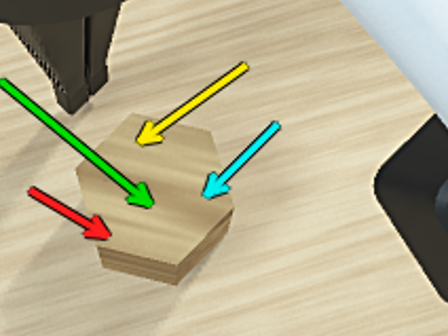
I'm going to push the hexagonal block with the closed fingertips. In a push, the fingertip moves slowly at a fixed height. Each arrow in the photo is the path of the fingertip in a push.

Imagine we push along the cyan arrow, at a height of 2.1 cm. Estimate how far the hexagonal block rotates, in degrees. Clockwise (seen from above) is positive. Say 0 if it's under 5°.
16
